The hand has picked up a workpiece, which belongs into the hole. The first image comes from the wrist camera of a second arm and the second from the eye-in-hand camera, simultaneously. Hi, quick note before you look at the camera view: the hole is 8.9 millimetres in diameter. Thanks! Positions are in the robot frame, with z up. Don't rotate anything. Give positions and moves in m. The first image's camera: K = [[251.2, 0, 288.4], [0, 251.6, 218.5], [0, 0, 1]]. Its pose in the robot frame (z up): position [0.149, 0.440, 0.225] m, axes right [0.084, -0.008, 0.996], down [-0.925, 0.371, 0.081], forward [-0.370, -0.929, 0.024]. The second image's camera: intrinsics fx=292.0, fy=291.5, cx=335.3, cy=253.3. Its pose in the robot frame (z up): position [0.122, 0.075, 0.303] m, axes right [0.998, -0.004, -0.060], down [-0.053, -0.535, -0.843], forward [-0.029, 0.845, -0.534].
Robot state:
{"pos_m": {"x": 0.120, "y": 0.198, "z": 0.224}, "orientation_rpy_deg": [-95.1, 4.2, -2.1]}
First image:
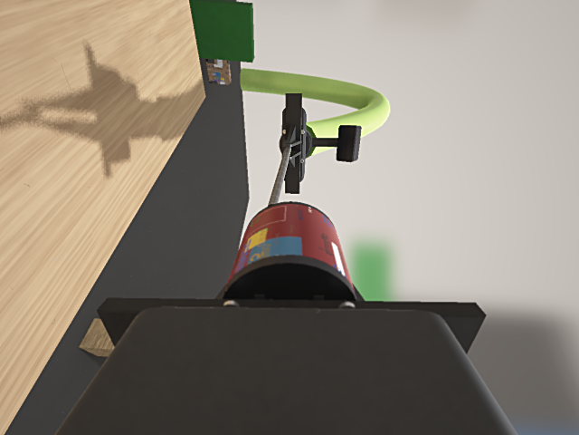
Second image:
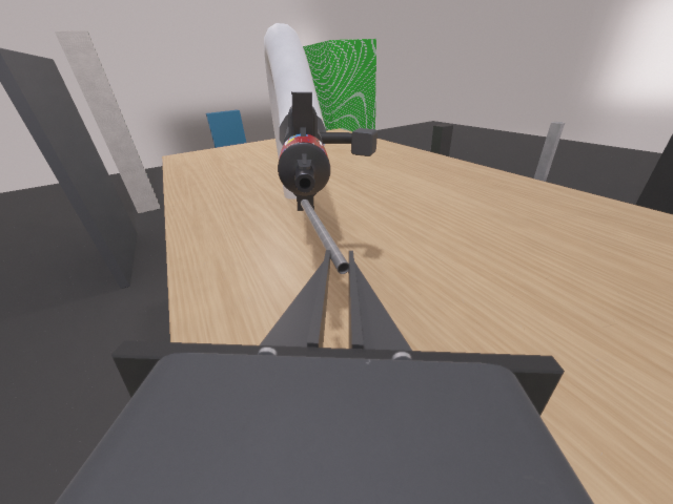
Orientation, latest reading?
[-95.1, 4.2, -2.1]
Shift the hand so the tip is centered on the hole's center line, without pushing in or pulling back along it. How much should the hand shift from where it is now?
{"x": 0.002, "y": 0.000, "z": 0.013}
